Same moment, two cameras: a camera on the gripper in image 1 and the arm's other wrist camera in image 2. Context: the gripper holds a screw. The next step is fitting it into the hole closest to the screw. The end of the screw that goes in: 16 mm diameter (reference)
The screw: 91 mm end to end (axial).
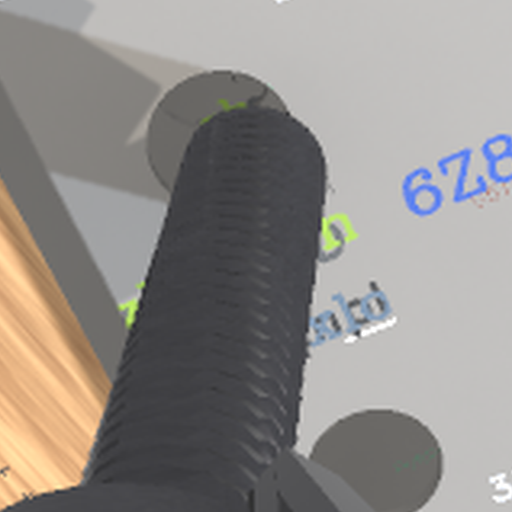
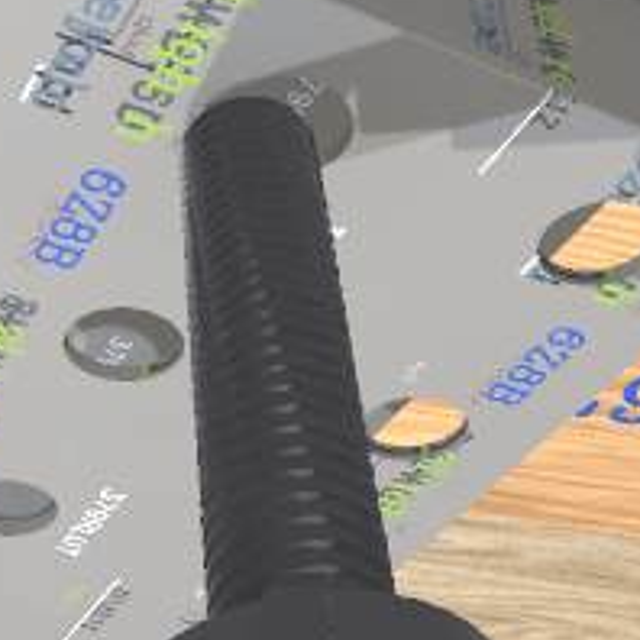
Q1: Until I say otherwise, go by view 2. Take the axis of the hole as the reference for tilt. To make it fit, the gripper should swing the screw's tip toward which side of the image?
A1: Right
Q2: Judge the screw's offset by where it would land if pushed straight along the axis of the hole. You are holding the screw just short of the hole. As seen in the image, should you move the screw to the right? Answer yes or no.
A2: Yes
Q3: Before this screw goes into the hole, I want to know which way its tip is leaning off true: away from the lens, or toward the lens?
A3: Away from the lens
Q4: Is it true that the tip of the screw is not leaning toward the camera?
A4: Yes
